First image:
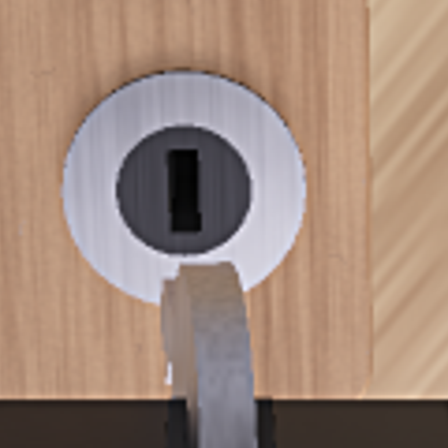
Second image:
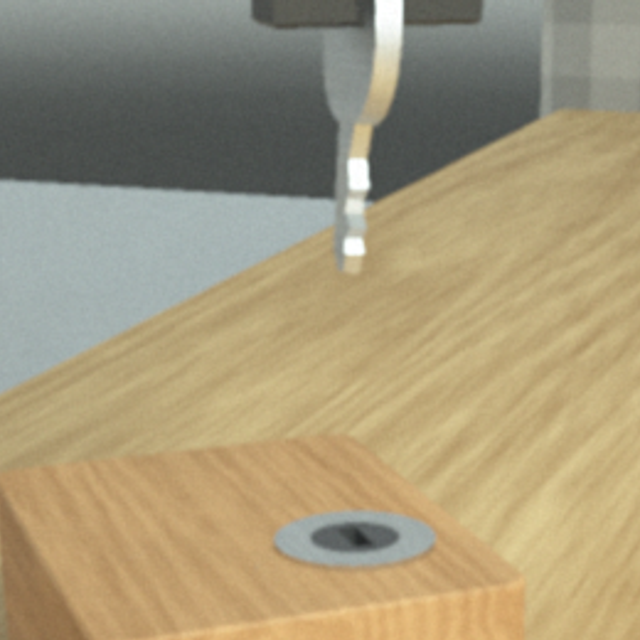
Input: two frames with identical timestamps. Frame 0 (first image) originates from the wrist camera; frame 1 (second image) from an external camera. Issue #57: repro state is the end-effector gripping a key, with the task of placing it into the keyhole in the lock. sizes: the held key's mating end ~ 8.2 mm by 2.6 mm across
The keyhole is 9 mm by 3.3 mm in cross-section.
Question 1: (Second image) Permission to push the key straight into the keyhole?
Not yet. Swing the key's back end 4° to the left and 5° toward the viewer, pivoting on its tip. Shift the key 0.001 m toward the viewer. Then push it straight in.
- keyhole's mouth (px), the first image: (184, 191)
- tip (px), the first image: (176, 315)
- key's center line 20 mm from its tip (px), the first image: (195, 386)
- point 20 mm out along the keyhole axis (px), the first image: (180, 247)
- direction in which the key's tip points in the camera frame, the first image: [-0.10, -0.22, 0.97]
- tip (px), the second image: (348, 271)
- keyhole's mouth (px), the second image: (355, 537)
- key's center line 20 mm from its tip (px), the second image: (355, 135)
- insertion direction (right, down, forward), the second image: [-0.01, 0.93, 0.37]
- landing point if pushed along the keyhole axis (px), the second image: (353, 535)
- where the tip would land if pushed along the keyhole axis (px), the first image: (184, 184)
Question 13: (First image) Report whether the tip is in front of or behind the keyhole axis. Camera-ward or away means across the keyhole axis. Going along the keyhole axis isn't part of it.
in front
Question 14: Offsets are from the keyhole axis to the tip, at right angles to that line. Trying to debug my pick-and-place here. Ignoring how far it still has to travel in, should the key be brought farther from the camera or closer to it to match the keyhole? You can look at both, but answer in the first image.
Farther
